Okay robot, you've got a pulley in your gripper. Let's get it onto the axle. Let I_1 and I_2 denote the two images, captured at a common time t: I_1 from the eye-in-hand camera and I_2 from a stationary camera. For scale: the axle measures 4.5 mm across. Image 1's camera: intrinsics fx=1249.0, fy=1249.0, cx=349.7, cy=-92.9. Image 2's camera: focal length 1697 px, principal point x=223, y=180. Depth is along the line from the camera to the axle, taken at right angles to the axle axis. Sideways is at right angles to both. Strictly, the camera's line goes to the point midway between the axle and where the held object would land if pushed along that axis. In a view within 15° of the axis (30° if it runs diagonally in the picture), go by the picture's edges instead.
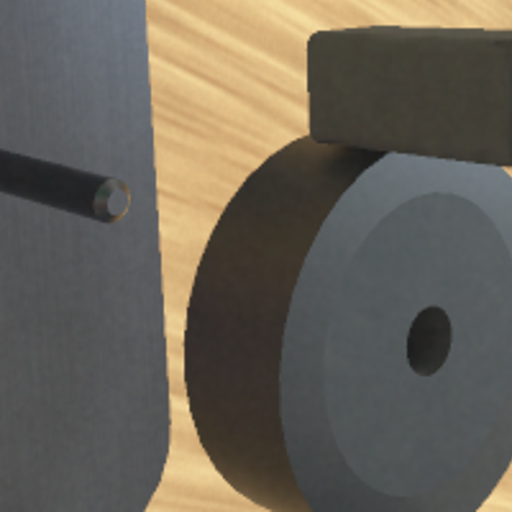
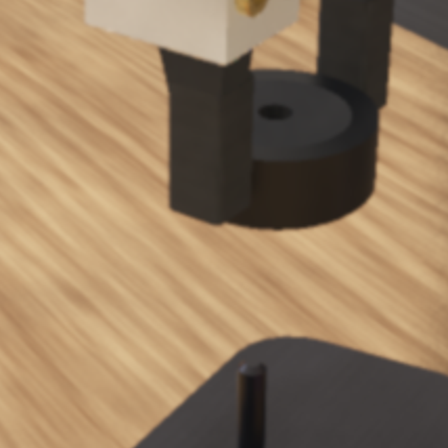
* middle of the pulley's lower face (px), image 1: x=325, y=312
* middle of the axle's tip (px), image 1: x=117, y=202
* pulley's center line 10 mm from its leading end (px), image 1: x=413, y=336
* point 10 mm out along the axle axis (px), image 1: x=182, y=220
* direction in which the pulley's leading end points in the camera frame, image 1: [-0.70, 0.04, 0.71]
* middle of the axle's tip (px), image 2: x=252, y=362
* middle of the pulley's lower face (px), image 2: x=273, y=182
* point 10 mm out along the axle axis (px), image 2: x=253, y=305
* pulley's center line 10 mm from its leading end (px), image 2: x=275, y=122
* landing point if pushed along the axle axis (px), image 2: x=269, y=351
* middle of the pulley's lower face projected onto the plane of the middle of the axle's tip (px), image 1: x=114, y=246
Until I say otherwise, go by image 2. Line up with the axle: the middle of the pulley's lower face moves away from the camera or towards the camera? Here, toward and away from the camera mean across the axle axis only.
towards
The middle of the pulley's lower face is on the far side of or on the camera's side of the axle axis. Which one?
far side
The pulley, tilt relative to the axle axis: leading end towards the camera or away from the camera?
away
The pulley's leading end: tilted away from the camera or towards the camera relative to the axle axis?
away
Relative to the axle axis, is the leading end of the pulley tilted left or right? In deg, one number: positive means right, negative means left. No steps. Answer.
-1
